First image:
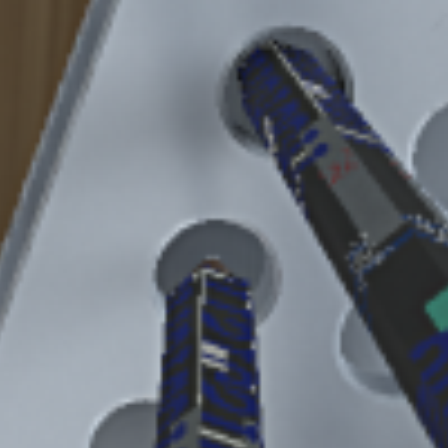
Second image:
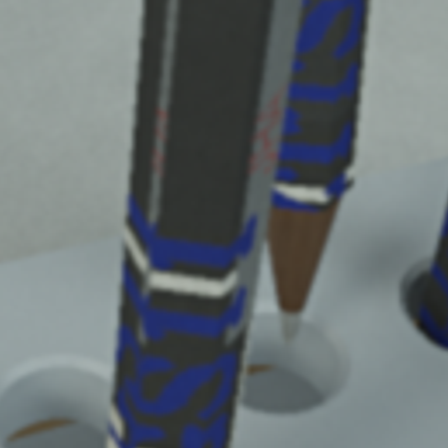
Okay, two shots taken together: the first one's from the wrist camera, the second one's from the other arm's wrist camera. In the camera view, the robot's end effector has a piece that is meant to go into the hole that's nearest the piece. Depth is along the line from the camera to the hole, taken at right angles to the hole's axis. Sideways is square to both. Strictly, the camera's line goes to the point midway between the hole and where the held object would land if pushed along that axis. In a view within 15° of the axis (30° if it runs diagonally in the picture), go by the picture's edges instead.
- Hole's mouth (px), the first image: (214, 279)
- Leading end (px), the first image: (211, 260)
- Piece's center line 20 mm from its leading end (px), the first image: (211, 321)
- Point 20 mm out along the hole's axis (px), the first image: (237, 341)
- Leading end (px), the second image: (288, 341)
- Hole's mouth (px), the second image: (275, 356)
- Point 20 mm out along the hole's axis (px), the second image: (307, 170)
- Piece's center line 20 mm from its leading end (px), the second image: (303, 143)
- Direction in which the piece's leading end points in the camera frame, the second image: [0.00, 0.76, 0.65]
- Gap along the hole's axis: 0.2 mm
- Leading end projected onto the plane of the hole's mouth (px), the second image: (288, 343)
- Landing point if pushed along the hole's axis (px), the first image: (211, 259)
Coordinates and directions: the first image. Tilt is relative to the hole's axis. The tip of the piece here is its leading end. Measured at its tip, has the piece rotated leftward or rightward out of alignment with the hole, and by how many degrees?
Rightward, 5°
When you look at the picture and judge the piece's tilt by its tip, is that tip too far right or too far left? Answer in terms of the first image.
The tip is too far right.
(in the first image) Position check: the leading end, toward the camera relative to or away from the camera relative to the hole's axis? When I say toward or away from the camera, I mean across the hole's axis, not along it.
Toward
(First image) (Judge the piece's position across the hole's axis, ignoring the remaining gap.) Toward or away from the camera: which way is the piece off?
Toward the camera
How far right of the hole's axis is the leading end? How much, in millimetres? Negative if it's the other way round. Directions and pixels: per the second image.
0.9
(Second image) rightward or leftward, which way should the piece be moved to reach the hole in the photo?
leftward
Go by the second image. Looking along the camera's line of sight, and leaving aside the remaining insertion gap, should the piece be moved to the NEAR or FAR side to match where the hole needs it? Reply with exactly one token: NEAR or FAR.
NEAR
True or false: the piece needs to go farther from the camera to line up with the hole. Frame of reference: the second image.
False
